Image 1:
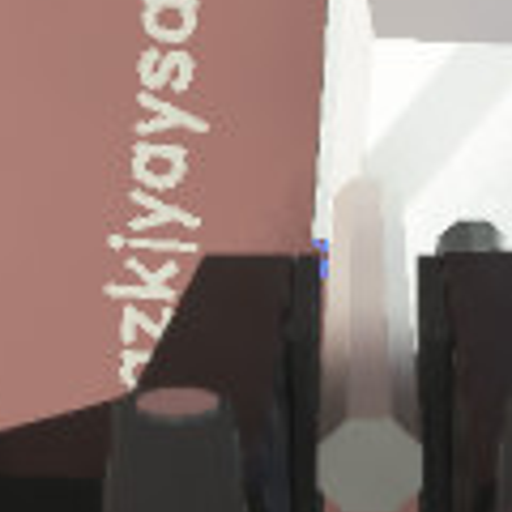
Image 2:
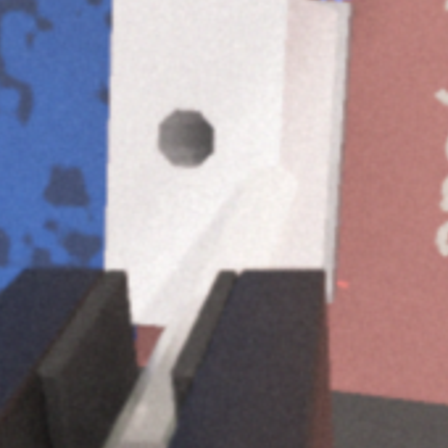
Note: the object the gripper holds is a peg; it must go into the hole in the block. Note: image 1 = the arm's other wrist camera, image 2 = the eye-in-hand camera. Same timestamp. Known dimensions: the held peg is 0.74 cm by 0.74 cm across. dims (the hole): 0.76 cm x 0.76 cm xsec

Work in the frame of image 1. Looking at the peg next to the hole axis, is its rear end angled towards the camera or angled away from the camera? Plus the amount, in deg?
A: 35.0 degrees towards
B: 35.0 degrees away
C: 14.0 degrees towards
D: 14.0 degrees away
C
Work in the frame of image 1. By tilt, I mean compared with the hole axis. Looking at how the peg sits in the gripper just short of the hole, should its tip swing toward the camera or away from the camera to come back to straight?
Its tip should swing 14.0° toward the camera.
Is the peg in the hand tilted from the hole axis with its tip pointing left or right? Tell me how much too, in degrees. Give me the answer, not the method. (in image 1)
1.3 degrees right
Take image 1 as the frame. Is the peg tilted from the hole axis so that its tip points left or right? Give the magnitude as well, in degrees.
1.3 degrees right
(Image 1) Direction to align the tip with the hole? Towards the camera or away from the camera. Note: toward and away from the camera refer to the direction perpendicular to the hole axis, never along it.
away
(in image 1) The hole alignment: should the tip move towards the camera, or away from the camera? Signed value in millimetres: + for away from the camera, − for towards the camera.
8.8
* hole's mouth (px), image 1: x=470, y=250
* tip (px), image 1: x=367, y=210
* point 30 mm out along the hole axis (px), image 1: x=507, y=397
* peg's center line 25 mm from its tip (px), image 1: x=367, y=274
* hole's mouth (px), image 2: x=185, y=138
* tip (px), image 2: x=270, y=193
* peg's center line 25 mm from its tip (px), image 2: x=241, y=259
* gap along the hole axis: 2.3 mm
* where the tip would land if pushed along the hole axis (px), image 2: x=274, y=192
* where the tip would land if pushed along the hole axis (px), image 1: x=365, y=200
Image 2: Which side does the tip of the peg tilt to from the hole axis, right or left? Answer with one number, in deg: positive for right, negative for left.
-3.6
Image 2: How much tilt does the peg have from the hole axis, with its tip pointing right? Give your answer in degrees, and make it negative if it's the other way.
-3.6
